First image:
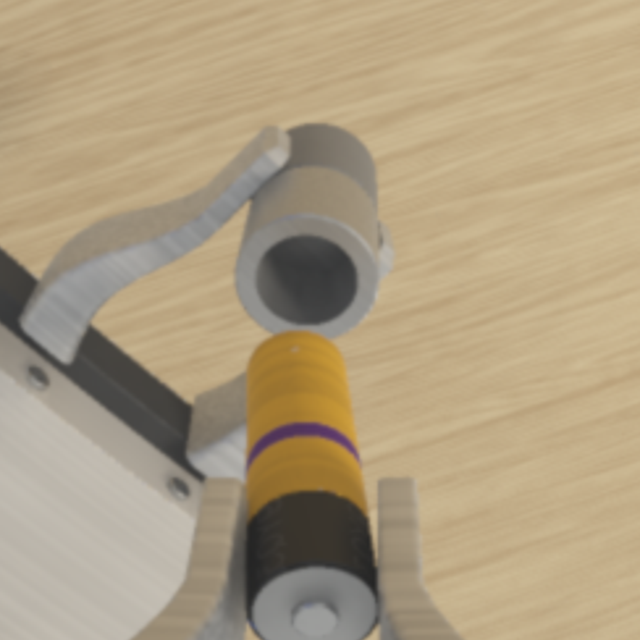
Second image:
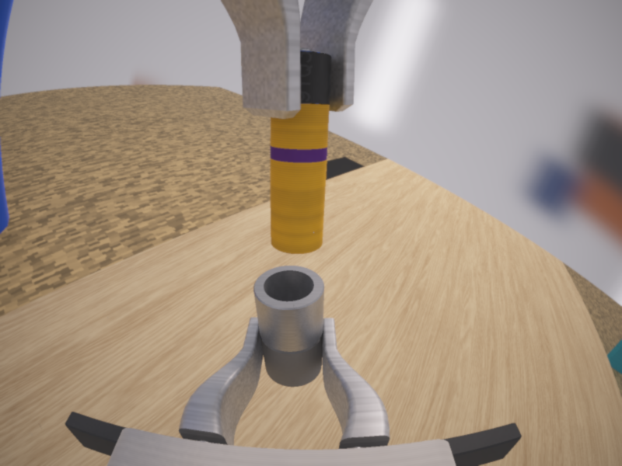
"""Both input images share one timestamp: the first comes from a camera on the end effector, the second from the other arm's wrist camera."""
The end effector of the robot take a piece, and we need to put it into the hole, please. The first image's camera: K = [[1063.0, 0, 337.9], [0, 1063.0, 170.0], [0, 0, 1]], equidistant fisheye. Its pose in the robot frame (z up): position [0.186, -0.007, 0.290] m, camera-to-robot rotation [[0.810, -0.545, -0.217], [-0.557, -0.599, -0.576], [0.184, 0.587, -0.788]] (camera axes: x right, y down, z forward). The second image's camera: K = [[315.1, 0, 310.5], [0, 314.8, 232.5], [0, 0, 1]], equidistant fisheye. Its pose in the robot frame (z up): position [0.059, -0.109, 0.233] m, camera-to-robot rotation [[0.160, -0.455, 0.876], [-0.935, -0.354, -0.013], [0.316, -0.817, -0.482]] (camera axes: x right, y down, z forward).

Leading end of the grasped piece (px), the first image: [296, 372]
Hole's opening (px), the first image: [306, 281]
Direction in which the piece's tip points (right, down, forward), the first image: [-0.07, -0.34, 0.94]
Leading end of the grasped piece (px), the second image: [296, 243]
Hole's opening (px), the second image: [288, 284]
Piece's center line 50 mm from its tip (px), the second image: [301, 54]
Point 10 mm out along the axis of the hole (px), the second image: [287, 259]
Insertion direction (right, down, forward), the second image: [0.00, 0.88, 0.48]
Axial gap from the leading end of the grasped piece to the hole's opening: 18.0 mm
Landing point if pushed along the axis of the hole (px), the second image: [298, 293]
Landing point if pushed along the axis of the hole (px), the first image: [302, 310]

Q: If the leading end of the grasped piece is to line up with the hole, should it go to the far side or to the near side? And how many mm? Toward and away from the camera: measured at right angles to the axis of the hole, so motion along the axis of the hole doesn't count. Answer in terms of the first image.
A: Near side, 5.2 mm

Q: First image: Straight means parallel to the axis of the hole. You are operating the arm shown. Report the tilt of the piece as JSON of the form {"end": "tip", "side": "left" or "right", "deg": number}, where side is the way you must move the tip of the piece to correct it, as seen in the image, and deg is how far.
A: {"end": "tip", "side": "right", "deg": 5}

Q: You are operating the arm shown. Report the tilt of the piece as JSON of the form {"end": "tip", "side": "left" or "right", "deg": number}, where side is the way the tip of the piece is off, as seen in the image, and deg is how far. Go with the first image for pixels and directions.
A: {"end": "tip", "side": "left", "deg": 5}

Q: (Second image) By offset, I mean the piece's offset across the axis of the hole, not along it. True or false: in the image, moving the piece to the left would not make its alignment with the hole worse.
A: True
